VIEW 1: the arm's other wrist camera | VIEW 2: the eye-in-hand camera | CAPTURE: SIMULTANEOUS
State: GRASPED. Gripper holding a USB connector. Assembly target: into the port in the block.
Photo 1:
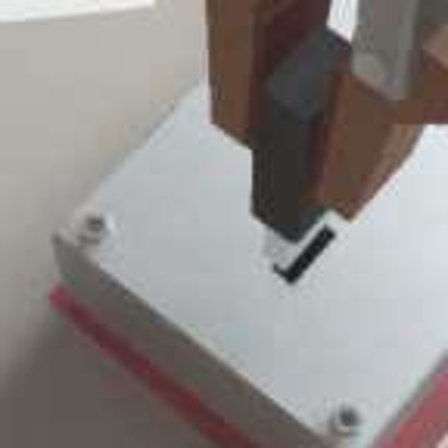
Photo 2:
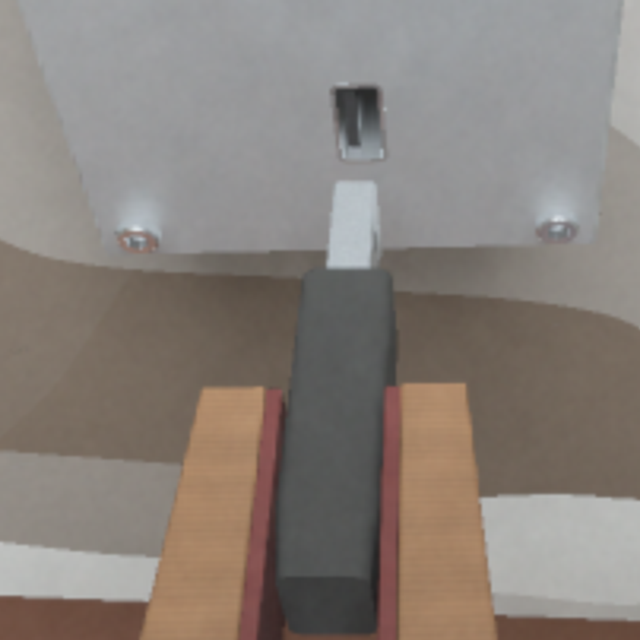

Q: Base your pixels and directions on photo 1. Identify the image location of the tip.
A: x=296, y=236
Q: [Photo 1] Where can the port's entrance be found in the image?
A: x=304, y=251
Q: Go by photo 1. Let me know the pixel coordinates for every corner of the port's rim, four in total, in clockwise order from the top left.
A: x=315, y=217, x=338, y=234, x=292, y=286, x=269, y=268
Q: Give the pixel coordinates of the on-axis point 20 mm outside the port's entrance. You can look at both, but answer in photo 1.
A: x=314, y=192
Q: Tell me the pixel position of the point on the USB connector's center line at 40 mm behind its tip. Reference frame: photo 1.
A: x=313, y=85
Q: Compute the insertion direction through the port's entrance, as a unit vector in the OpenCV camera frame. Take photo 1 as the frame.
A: [-0.01, 0.29, 0.96]
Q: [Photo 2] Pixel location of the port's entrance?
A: x=359, y=124
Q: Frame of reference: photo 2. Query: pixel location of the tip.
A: x=358, y=215
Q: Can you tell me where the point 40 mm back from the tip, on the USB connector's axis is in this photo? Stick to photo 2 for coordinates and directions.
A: x=330, y=573
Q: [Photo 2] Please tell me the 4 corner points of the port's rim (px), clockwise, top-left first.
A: x=334, y=88, x=377, y=87, x=383, y=158, x=342, y=159
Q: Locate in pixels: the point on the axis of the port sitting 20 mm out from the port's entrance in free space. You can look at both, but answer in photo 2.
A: x=352, y=265
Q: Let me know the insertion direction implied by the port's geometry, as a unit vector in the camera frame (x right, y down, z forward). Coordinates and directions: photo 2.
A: [-0.02, -0.70, 0.71]
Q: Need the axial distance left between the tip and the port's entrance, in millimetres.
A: 10.7 mm
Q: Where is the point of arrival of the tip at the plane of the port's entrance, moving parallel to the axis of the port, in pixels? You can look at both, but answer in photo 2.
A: x=362, y=144
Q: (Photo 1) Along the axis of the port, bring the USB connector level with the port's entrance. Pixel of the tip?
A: x=291, y=266
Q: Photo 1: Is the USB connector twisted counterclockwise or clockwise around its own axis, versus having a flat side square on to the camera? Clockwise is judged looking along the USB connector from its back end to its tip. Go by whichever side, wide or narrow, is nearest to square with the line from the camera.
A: clockwise
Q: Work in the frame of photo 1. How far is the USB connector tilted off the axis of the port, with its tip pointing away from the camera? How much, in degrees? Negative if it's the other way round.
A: -0.9
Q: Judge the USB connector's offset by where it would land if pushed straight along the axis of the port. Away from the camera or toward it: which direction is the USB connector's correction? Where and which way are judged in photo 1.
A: Away from the camera.
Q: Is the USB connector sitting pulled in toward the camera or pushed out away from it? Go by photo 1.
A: Pulled in toward the camera, 3.0 mm.
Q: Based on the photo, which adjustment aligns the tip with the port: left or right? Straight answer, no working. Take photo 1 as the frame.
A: right
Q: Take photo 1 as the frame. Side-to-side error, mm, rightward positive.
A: -1.6 mm
